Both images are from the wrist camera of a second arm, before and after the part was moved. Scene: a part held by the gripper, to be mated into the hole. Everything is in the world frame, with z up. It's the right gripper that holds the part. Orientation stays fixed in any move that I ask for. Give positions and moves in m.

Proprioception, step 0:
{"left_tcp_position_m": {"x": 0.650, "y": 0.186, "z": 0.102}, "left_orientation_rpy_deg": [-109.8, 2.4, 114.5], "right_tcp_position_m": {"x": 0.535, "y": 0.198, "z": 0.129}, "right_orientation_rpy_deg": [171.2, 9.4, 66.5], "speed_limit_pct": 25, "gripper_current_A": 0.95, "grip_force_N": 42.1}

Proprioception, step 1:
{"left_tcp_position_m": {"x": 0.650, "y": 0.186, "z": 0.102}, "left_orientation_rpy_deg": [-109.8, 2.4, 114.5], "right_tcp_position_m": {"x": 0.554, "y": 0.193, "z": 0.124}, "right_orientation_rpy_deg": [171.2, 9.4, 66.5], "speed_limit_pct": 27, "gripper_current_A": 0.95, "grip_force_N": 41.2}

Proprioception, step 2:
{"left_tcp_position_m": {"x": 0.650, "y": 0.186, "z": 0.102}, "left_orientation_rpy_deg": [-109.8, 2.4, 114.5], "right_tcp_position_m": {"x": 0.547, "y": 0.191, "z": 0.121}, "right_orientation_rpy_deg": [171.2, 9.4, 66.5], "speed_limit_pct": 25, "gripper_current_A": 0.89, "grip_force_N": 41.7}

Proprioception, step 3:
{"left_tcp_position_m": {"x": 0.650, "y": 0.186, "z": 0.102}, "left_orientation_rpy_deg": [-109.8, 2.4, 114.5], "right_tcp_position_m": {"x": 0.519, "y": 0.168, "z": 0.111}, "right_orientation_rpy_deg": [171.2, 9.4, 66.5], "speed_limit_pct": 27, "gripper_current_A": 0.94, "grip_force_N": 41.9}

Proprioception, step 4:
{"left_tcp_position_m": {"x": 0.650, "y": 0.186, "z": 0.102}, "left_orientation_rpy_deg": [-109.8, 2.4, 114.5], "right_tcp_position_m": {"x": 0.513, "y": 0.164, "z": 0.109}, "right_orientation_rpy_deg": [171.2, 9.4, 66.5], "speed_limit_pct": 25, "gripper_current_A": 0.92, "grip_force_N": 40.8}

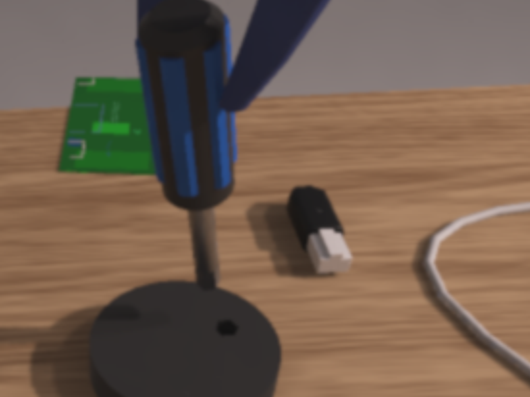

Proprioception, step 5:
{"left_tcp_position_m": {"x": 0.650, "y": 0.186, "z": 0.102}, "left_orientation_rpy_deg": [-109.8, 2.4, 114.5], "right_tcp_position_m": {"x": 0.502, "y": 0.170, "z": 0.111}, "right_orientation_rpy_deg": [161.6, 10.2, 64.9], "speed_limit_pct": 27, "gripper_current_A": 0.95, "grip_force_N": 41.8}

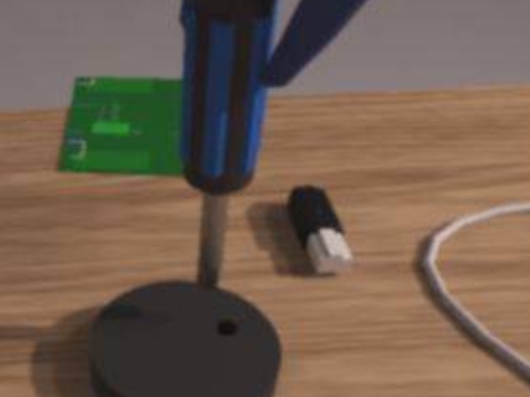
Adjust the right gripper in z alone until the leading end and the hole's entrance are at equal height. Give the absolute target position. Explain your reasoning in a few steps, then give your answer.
Now at {"x": 0.502, "y": 0.170, "z": 0.111}
Move by {"x": 0.000, "y": 0.000, "z": -0.015}
x: 0.502 + 0.000 = 0.502
y: 0.170 + 0.000 = 0.170
z: 0.111 - 0.015 = 0.096
Answer: {"x": 0.502, "y": 0.170, "z": 0.096}
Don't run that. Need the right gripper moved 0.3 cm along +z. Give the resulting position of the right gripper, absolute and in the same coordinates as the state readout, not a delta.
{"x": 0.502, "y": 0.170, "z": 0.114}
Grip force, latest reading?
41.8 N
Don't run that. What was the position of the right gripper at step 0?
{"x": 0.535, "y": 0.198, "z": 0.129}
